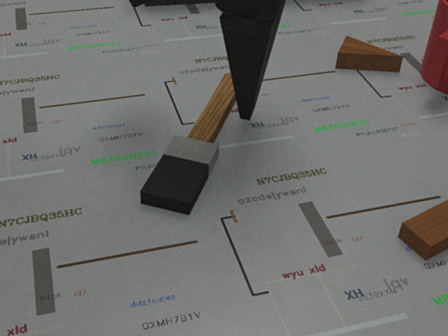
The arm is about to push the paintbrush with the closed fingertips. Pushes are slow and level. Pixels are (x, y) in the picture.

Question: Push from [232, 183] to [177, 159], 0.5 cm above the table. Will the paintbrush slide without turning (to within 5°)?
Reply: No.
